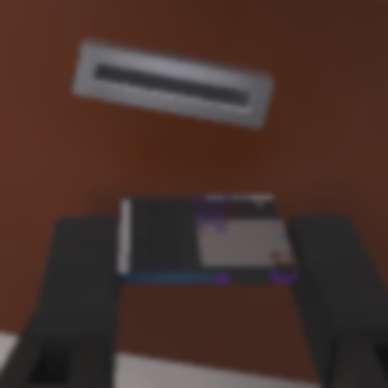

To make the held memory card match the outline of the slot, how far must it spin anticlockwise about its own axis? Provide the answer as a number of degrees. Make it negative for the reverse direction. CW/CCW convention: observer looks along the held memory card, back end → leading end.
-12
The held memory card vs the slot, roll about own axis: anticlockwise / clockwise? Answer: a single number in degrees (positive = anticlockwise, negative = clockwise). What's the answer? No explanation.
12
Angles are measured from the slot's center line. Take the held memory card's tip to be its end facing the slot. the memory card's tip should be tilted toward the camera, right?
yes
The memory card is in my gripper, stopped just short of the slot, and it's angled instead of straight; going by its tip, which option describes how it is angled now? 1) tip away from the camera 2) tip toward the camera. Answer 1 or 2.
1
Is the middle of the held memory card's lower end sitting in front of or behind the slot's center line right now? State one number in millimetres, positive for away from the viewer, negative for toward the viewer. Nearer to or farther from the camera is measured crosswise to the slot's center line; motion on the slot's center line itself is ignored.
19
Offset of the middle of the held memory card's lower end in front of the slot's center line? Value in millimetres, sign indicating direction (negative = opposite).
-19
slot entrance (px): [173, 86]
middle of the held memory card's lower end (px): [197, 202]
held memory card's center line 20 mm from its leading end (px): [204, 246]
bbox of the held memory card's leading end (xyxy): [122, 195, 272, 209]
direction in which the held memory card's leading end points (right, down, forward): [0.03, -0.32, 0.95]
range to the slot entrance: 17.3 cm
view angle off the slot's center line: 21°
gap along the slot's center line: 2 mm
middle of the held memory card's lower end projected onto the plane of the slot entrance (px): [197, 197]
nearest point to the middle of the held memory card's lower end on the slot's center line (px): [173, 90]
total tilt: 8°
